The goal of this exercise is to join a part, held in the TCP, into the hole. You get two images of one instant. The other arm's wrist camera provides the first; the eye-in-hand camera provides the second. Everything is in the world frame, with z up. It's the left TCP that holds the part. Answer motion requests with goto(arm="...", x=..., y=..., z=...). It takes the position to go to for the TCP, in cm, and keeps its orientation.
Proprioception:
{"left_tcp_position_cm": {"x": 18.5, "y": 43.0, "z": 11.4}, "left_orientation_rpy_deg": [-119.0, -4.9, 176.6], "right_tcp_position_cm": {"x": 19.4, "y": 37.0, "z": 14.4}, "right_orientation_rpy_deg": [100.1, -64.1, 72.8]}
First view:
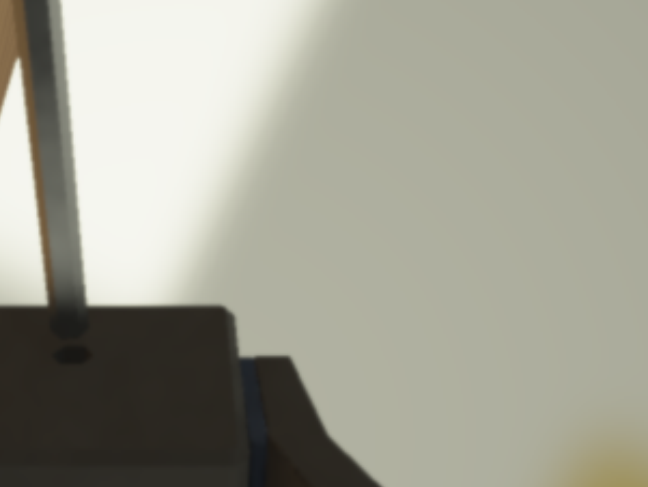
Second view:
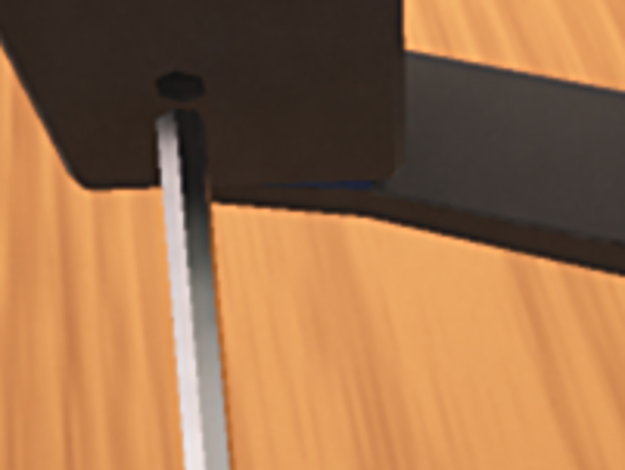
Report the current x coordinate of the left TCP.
18.5
